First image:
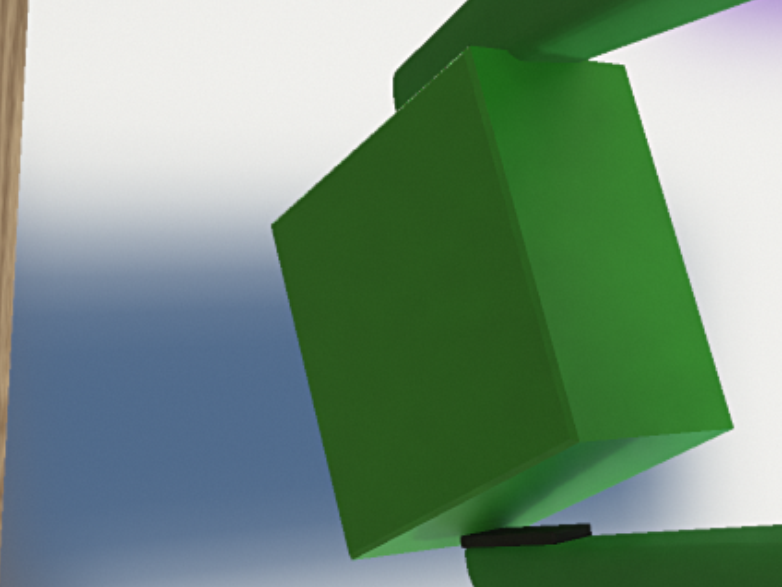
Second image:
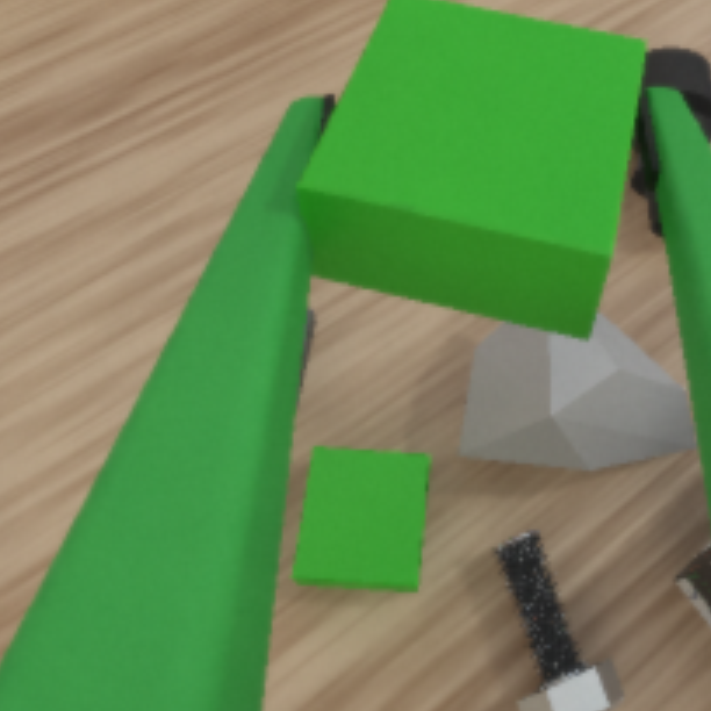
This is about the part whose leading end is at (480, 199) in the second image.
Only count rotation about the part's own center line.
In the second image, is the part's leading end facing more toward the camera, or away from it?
Away

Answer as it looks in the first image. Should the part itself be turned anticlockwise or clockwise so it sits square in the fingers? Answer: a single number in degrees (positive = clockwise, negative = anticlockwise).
14

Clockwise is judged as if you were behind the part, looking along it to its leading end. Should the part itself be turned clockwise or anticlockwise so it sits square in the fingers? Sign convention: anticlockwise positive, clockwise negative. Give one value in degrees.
14
